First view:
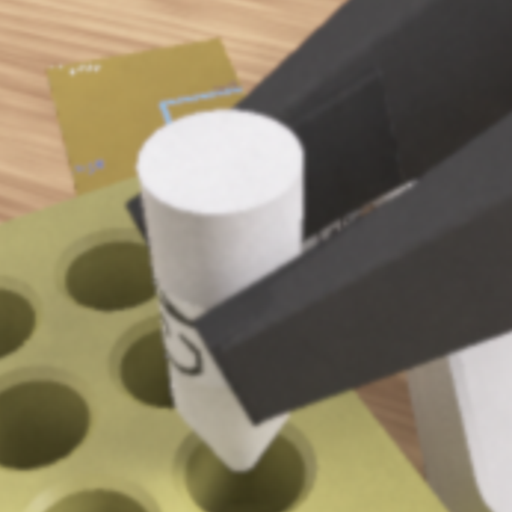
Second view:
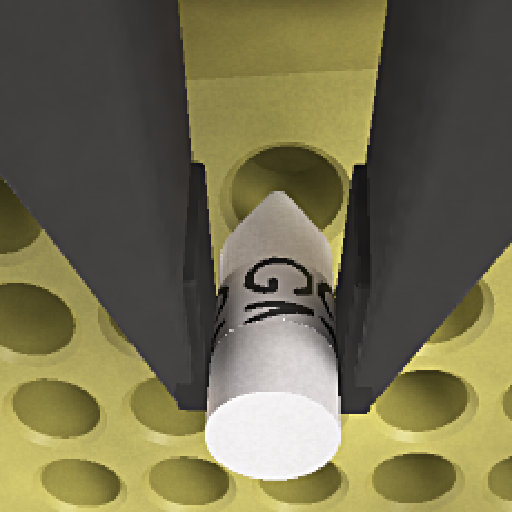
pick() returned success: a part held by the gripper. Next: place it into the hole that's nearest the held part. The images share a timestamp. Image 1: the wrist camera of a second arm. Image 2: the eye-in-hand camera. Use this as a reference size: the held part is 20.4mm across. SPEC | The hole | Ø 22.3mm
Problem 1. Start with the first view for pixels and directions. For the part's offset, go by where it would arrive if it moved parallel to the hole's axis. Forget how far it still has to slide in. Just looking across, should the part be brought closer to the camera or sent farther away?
closer
